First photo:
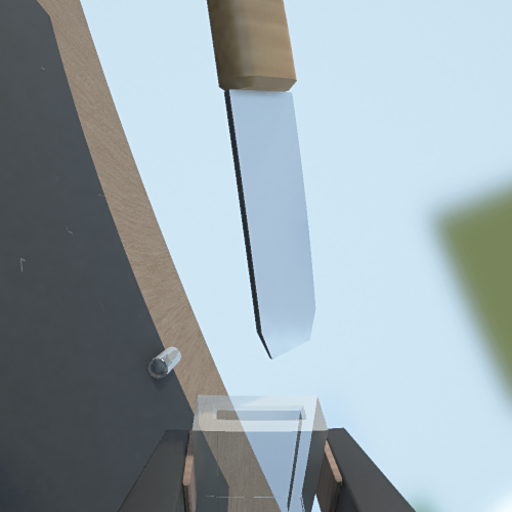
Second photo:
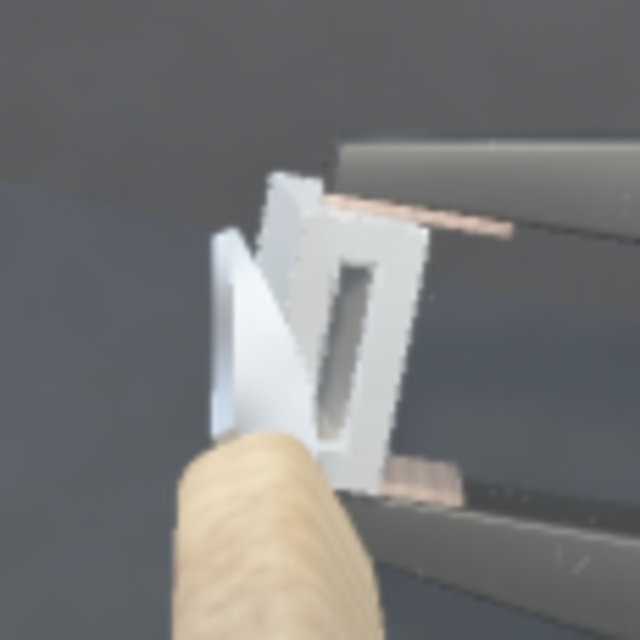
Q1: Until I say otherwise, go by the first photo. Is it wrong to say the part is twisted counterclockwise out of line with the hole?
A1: No
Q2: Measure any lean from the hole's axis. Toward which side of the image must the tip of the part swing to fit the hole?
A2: Left
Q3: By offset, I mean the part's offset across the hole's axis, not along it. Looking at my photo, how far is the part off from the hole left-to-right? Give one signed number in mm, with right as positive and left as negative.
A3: +6.5 mm
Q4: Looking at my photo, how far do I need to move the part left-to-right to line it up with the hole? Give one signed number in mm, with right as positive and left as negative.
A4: -6.5 mm
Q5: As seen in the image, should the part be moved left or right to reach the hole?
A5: Left
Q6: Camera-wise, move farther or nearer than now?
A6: Nearer
